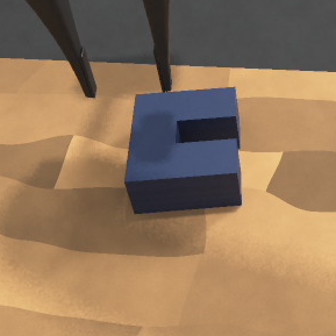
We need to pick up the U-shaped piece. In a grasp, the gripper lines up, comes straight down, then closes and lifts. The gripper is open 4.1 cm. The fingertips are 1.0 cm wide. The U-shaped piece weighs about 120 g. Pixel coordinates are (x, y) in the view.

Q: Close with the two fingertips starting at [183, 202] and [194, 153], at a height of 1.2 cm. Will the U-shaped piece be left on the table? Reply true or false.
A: false
